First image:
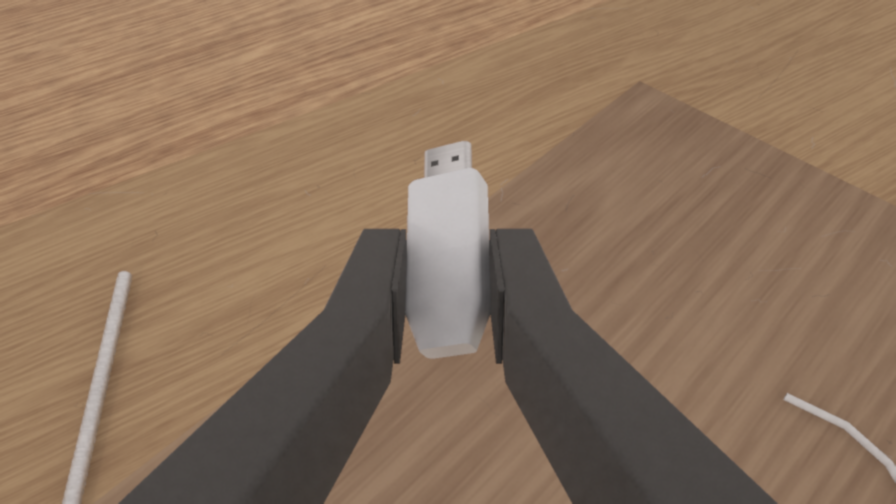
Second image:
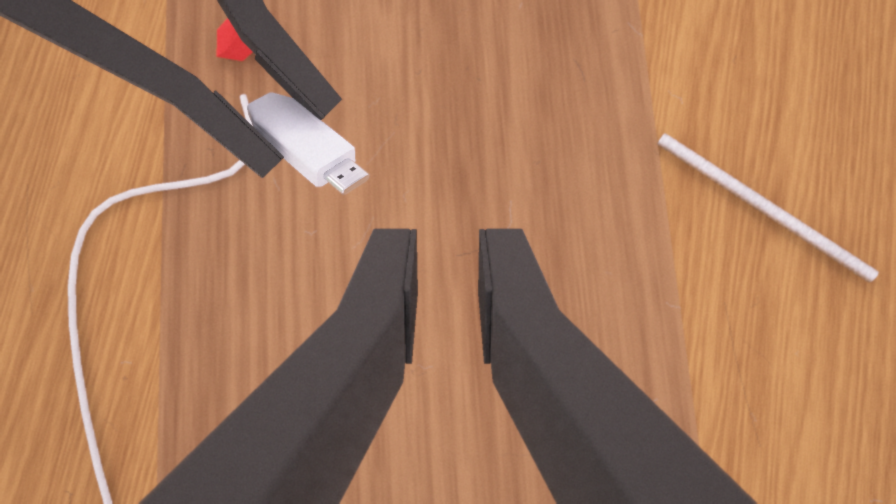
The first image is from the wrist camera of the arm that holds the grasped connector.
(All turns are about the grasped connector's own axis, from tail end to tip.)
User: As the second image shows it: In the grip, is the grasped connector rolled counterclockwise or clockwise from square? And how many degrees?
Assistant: 22.2° clockwise
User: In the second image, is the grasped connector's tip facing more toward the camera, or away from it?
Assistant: toward
